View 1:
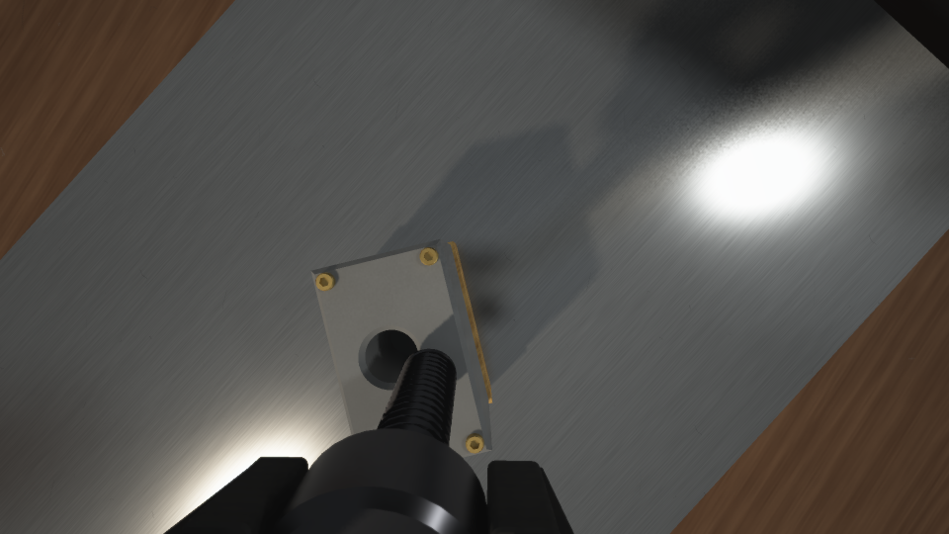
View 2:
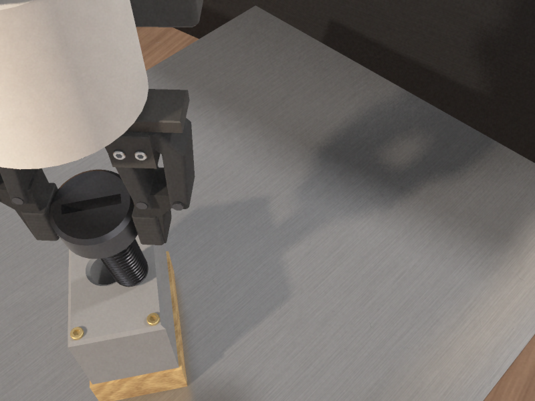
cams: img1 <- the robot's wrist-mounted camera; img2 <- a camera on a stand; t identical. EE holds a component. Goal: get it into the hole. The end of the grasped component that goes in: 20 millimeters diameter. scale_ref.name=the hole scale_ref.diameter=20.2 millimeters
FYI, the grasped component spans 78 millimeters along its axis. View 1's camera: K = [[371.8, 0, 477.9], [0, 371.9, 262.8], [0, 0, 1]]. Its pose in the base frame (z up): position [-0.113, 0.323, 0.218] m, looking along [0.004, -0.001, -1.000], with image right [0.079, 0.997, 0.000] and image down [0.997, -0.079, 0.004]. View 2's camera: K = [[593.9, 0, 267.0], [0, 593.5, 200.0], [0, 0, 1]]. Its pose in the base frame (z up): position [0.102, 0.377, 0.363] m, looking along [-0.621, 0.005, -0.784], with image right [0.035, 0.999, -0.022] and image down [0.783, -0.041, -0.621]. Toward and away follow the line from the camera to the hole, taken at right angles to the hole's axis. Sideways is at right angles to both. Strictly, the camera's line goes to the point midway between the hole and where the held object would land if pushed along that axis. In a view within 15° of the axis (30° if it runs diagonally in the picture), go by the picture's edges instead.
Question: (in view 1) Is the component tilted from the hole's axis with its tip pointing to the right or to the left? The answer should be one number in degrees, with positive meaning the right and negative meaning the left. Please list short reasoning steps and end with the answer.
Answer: Tip at (430, 373)
50 mm back along its center line: (403, 474)
If it were straight, that would be at (401, 438)
The difference has a component of 1.2 px to the right
At about 4.37 px/mm, that's 1.2 / 4.37 = 0.3 mm
Its tail end leans asin(0.3 / 50) = 0° that way
Final answer: 0

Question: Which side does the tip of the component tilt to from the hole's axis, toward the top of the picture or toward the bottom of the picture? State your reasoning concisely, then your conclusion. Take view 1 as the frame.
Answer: Tip at (430, 373)
50 mm back along its center line: (403, 474)
If it were straight, that would be at (401, 438)
The difference has a component of 36.7 px toward the bottom of the picture
At about 4.37 px/mm, that's 36.7 / 4.37 = 8.4 mm
Its tail end leans asin(8.4 / 50) = 10° that way, so its tip points toward the top of the picture
Final answer: Up

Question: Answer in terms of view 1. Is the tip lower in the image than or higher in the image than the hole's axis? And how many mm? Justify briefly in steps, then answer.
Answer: Tip at (430, 373), hole at (390, 357)
Gap along the axis ≈ 4.4 mm
Pushed straight in, it lands at (431, 369)
Its miss has a component of 11.9 px toward the bottom of the picture
Scale that way ≈ 2.67 px/mm
Offset = 11.9 / 2.67 = 4.5 mm
Final answer: 4.5 mm lower

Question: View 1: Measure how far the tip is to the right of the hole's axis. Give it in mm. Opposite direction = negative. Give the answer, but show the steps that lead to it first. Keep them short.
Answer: Tip at (430, 373), hole at (390, 357)
Gap along the axis ≈ 4.4 mm
Pushed straight in, it lands at (431, 369)
Its miss has a component of 41.2 px to the right
Scale that way ≈ 2.67 px/mm
Offset = 41.2 / 2.67 = 15.4 mm
Final answer: 15.4
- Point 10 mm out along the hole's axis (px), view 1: (383, 365)
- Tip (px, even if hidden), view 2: (131, 270)
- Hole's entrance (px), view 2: (107, 267)
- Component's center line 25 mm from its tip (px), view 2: (120, 252)
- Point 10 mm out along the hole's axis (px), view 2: (102, 257)
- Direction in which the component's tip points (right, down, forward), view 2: [0.02, 0.48, 0.88]
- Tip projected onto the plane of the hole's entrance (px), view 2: (132, 274)
